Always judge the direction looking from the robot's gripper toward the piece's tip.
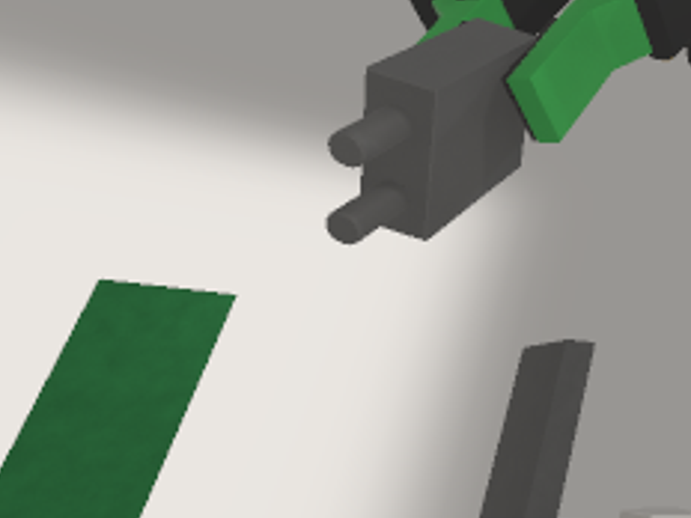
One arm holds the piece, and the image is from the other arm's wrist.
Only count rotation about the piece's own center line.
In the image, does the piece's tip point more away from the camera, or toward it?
Toward
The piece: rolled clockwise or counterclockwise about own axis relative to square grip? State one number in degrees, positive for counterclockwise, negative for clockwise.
+19.8
